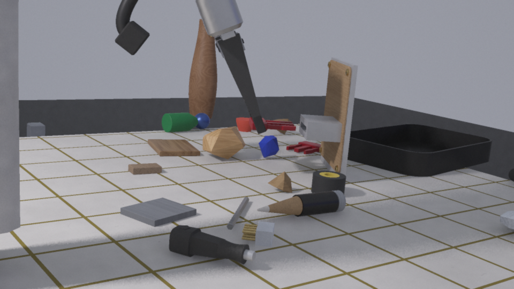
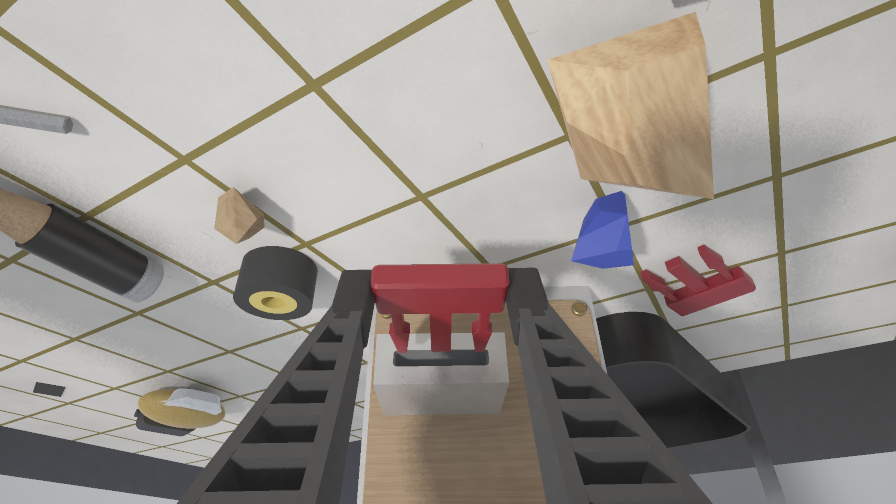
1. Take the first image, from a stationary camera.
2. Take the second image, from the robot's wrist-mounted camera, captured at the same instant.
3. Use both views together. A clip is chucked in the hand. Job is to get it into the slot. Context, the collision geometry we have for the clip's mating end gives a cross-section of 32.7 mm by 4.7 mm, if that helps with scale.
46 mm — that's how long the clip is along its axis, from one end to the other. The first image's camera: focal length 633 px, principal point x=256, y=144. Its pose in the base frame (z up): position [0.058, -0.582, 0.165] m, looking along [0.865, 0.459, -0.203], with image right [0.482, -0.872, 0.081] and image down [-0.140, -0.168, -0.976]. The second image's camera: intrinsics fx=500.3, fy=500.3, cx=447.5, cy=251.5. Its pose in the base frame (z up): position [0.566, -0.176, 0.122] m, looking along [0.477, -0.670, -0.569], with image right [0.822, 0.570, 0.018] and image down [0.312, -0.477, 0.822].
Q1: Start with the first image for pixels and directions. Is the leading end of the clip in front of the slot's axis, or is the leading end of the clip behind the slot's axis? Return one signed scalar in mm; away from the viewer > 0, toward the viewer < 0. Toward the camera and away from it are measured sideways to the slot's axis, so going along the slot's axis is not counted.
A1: 0
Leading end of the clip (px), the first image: x=293, y=126
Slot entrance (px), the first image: x=303, y=126
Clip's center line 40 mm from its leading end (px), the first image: x=256, y=123
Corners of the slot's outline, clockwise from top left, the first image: x=301, y=121, x=306, y=126, x=305, y=132, x=300, y=126
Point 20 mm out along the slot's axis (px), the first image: x=284, y=125
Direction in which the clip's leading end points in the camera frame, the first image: [0.99, 0.06, 0.11]
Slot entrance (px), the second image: x=441, y=357
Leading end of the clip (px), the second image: x=440, y=345
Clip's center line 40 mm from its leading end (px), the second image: x=440, y=285
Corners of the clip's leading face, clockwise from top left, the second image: x=397, y=340, x=483, y=338, x=484, y=351, x=397, y=352
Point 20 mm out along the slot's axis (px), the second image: x=440, y=333
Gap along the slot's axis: 10 mm
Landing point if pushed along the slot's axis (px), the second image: x=441, y=357
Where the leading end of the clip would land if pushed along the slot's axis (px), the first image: x=303, y=126
